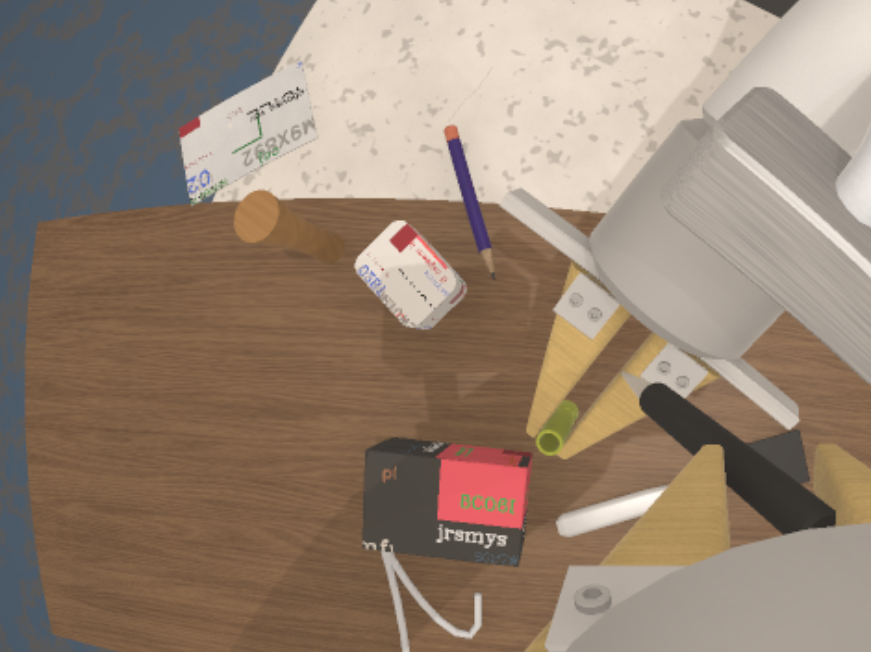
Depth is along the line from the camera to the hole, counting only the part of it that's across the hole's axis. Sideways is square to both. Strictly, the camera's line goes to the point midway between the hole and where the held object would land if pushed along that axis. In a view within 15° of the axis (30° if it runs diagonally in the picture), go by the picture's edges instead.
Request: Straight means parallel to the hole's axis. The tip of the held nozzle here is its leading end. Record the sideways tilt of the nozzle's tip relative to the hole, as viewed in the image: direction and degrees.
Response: Left, 25°
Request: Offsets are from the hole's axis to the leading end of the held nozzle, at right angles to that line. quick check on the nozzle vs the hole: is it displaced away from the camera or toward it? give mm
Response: toward the camera, 46.0 mm
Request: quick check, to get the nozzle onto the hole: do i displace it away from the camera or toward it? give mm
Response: away from the camera, 46.0 mm
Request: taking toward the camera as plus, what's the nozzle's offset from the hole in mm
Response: +46.0 mm
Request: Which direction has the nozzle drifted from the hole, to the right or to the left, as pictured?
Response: It has drifted to the right.
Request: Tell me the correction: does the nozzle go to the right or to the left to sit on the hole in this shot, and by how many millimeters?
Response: To the left, 11.8 millimeters
